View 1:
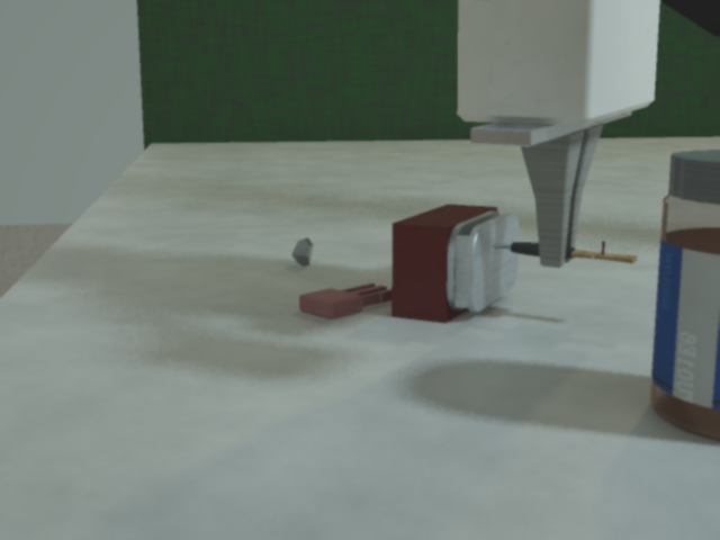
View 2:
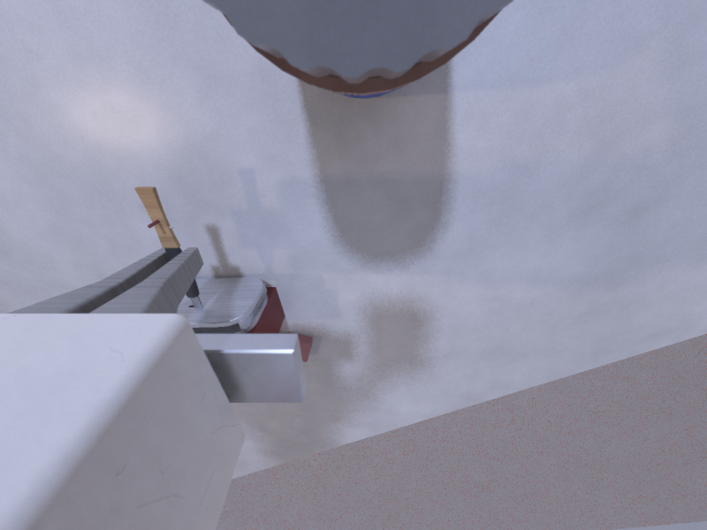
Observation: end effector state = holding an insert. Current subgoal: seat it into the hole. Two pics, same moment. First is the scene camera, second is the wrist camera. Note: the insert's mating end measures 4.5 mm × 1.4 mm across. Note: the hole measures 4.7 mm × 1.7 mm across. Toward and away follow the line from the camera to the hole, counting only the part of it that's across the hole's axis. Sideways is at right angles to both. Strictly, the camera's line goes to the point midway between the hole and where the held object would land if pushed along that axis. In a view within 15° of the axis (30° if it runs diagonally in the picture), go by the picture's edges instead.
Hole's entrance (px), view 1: (497, 247)
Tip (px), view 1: (494, 245)
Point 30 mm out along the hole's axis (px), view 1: (562, 252)
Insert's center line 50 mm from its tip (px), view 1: (604, 256)
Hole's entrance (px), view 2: (193, 306)
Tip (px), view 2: (199, 307)
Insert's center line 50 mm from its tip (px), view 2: (158, 218)
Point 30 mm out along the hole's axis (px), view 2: (165, 258)
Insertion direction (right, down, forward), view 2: [0.08, 0.84, 0.54]
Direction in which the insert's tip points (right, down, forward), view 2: [0.00, 0.84, 0.54]
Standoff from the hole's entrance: 0.3 mm
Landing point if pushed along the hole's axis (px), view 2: (199, 308)
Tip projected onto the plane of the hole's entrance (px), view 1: (494, 245)
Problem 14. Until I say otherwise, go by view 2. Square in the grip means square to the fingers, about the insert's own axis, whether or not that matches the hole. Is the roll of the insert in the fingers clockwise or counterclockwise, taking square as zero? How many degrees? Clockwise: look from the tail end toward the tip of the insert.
Unclear from this view: probably between 34° clockwise and 10° counterclockwise. I'd look again from closer, or from another side.
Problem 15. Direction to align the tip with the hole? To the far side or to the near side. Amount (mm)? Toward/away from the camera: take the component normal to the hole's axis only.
Far side, 4.4 mm
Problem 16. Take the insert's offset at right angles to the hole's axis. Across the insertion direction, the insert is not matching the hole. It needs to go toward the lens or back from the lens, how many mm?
Back from the lens, 4.4 mm.
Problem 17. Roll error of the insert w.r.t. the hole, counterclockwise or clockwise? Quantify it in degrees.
Can't tell exactly from this view: probably between 11° clockwise and 33° counterclockwise. I'd look again from closer, or from another side.
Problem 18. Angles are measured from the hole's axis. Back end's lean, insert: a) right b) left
a
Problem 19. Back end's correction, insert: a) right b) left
b
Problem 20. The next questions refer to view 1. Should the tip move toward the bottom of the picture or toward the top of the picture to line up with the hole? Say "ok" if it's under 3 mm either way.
ok
